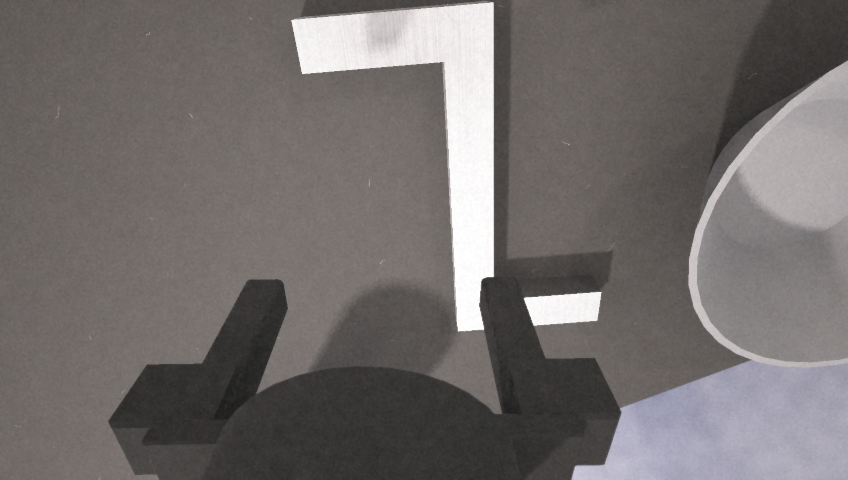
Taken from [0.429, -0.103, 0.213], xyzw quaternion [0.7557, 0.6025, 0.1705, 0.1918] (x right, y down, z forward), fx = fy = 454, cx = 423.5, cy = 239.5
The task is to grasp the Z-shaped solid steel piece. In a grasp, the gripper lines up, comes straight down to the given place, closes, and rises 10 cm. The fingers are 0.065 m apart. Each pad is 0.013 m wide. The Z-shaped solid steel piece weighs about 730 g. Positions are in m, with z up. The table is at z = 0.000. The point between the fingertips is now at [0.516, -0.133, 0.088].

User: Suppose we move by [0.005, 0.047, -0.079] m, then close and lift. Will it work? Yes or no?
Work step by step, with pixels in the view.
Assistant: Open fingertips: [420, 185] and [554, 184]
Their height above the table: 0.009 m
Way in: clear.
The fingers overlap it by 0.008 m from their tips.
Width at the pads: 0.020 m
Once gripped, the pads press on it head-on.
Weight: about 730 g
Center of mass: [470, 190], 0.004 m horizontally from the middle of where it's gripped
The pads can hold that.
Answer: Yes

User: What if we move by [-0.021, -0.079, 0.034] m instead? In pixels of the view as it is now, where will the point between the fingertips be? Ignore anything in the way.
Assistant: [66, 361]

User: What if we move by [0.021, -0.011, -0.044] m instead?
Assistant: [377, 273]
